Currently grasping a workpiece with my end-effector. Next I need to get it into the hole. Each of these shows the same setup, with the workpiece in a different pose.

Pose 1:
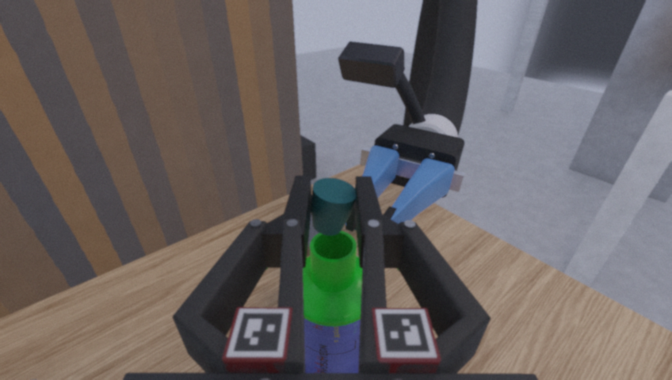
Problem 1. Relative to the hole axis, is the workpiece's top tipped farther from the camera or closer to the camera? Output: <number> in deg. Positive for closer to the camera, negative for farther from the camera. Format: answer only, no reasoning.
0
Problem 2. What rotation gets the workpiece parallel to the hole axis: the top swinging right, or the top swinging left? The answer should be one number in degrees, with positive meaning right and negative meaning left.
-10
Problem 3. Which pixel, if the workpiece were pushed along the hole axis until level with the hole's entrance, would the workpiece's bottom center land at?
(327, 242)
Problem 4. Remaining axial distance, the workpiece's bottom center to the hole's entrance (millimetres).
13 mm

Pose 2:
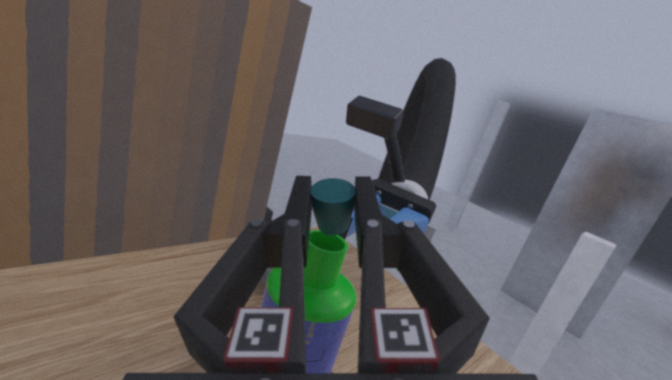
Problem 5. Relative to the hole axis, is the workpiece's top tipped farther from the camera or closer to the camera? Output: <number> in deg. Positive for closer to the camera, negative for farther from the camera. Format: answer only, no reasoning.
17
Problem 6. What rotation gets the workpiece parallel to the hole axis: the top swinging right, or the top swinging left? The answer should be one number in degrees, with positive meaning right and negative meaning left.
13
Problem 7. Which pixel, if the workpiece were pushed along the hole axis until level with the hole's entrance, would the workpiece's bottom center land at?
(326, 247)
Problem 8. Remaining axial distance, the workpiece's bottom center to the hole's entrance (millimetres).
15 mm

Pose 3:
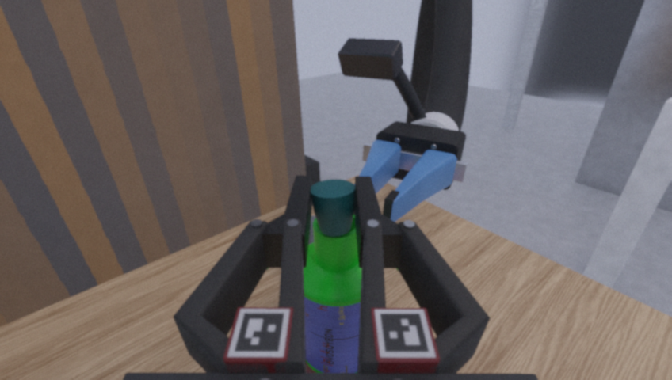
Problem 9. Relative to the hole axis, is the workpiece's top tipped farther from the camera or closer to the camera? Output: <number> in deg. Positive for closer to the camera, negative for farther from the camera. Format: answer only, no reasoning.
-5
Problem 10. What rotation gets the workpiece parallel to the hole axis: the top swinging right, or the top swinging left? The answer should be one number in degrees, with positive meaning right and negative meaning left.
2
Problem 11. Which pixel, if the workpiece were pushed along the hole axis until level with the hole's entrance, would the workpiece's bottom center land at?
(335, 230)
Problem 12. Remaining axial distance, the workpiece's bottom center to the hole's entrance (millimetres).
2 mm

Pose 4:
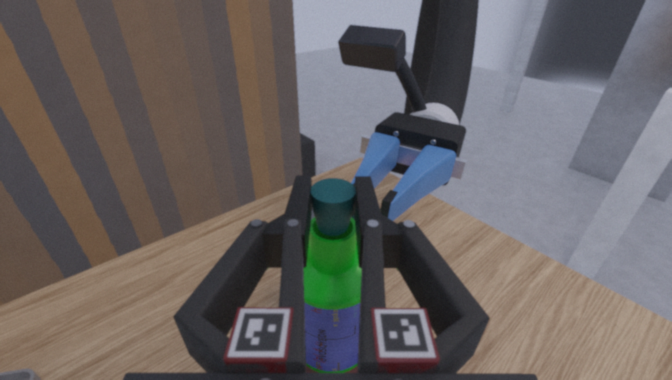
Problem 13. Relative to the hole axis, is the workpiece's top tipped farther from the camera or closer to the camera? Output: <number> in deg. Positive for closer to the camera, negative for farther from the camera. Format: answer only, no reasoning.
0
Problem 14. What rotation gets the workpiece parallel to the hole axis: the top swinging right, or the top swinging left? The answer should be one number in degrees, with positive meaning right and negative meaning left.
0
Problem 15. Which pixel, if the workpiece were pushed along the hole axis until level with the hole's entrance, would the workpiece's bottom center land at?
(332, 226)
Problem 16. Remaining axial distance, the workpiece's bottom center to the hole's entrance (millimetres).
0 mm

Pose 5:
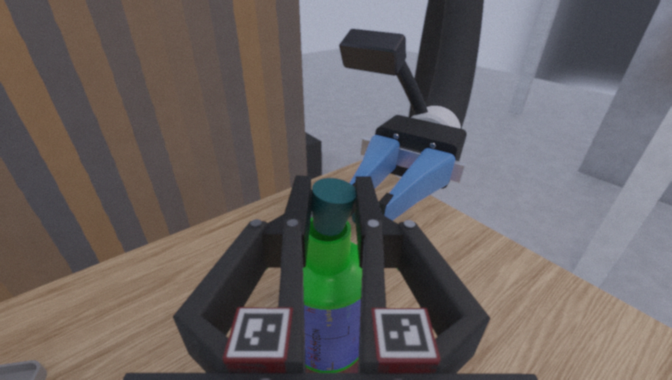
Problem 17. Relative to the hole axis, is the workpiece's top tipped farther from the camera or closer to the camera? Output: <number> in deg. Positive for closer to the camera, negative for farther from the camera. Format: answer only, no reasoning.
0
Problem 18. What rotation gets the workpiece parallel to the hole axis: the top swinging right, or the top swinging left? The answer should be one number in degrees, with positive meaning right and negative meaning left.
-8
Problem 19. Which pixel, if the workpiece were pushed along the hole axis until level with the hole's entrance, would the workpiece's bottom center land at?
(328, 230)
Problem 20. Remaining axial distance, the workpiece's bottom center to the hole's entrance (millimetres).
4 mm

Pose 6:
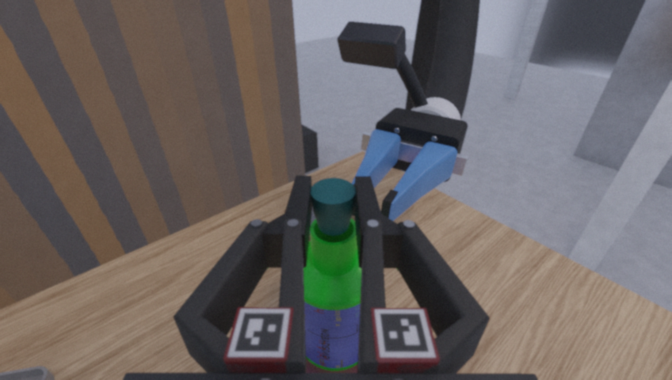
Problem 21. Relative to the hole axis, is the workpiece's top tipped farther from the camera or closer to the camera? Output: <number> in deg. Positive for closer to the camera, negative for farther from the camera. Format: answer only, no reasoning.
0
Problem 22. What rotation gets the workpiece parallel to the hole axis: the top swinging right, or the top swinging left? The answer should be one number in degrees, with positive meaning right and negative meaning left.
0
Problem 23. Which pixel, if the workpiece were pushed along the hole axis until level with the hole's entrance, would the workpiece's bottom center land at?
(333, 228)
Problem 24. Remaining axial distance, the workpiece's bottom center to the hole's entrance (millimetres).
2 mm

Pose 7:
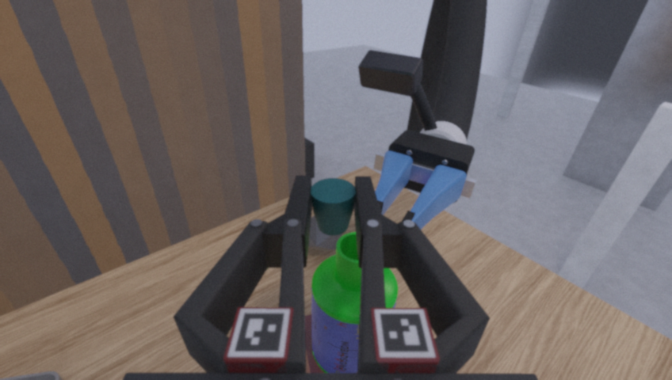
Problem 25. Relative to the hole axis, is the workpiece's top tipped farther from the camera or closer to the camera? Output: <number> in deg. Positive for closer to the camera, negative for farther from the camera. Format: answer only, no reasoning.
0
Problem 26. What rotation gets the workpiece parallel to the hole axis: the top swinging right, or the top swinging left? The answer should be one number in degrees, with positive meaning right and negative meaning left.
2
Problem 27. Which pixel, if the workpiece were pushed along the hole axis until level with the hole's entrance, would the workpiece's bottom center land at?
(332, 251)
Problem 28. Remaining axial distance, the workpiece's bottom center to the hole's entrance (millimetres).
20 mm

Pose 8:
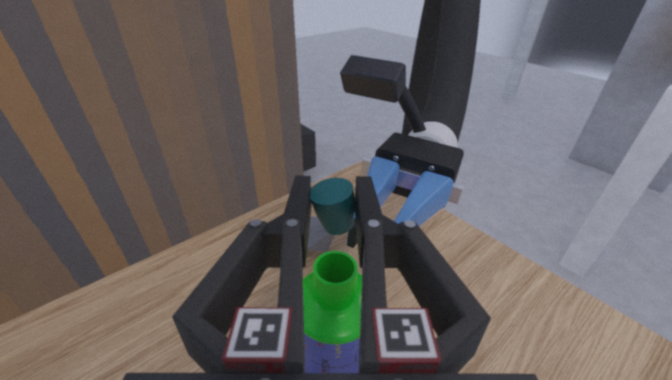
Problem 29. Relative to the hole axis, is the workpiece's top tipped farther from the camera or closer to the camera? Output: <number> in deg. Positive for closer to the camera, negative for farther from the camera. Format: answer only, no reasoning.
0
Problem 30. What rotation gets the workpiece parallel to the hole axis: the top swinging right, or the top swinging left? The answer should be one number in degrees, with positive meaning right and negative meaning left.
10
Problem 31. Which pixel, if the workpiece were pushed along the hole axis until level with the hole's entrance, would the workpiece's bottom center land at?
(337, 259)
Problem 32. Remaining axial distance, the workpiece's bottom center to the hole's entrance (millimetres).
30 mm
